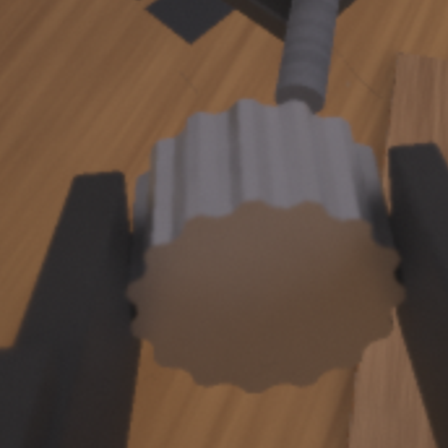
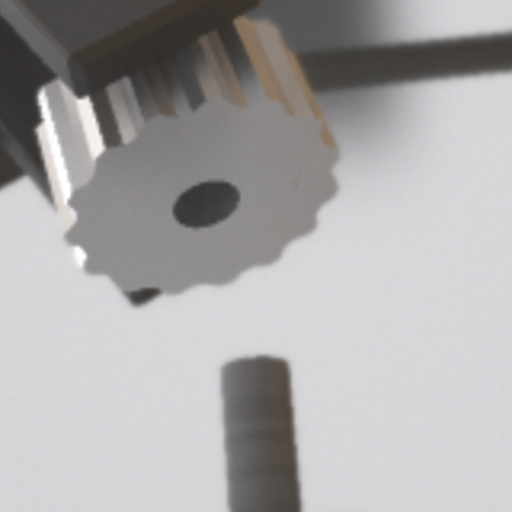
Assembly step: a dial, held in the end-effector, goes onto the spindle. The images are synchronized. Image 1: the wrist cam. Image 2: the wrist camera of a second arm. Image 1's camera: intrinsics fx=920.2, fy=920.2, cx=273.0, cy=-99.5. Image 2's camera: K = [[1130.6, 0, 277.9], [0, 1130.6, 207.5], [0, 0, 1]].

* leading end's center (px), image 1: (259, 195)
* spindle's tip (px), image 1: (299, 100)
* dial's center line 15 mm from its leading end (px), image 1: (266, 290)
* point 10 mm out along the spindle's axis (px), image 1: (289, 158)
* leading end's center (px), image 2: (206, 204)
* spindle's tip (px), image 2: (254, 366)
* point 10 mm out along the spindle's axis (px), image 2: (248, 281)
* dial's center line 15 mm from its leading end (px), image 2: (173, 114)
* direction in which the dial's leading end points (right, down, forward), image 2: [0.31, 0.73, -0.61]
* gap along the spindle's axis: 18.5 mm
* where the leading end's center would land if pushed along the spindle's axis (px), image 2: (215, 362)
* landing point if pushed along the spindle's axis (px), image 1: (280, 81)

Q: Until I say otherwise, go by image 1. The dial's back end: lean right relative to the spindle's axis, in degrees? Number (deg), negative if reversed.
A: 11

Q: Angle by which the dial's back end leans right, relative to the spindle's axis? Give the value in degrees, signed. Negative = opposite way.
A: 11

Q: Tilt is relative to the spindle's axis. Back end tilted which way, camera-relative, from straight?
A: Toward the camera.

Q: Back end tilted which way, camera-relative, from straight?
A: Toward the camera.

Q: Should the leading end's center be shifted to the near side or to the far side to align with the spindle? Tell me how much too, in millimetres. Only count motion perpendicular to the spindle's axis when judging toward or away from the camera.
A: far side, 3.7 mm

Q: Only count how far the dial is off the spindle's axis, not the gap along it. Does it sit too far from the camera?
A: No.

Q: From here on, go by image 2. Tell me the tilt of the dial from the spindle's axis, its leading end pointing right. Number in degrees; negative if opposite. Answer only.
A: 13

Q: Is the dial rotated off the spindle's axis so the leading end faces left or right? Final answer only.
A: right
